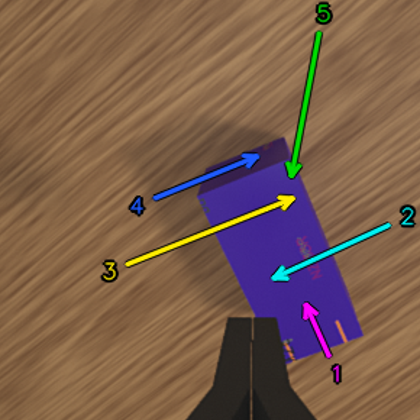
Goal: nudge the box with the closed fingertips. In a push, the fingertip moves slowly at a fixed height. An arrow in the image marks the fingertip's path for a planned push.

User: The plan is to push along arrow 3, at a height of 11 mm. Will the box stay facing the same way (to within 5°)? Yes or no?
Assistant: No
